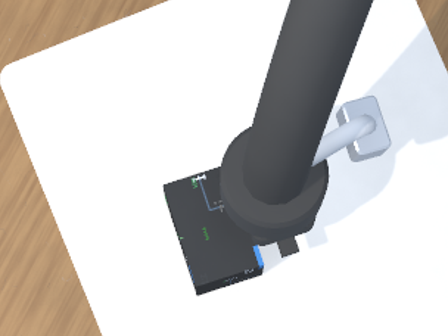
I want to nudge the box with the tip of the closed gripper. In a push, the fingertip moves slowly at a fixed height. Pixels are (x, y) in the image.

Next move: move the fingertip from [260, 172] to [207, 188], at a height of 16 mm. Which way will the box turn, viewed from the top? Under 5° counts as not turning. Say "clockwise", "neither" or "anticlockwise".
anticlockwise
